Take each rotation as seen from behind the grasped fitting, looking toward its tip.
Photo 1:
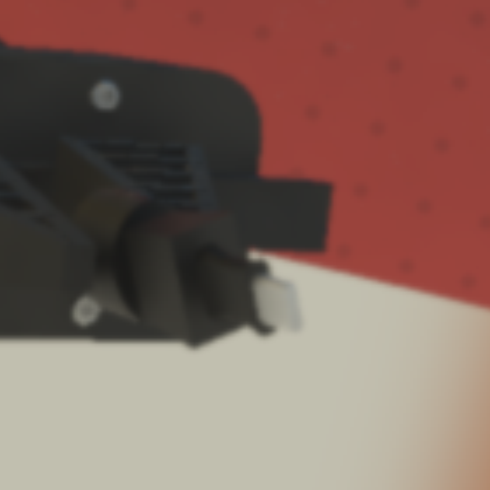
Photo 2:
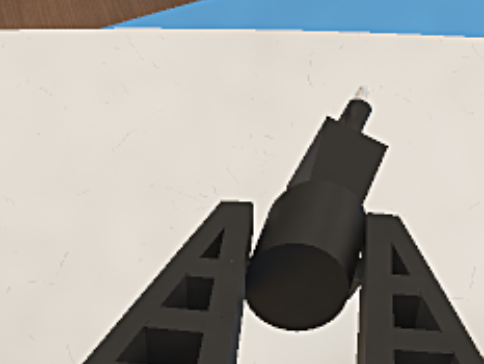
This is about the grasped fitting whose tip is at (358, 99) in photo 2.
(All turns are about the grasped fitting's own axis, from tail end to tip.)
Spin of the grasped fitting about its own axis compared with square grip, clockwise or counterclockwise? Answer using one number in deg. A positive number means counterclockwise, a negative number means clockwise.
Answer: -20
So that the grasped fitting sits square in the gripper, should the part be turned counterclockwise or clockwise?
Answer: counterclockwise
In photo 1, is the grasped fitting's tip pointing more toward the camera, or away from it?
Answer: toward
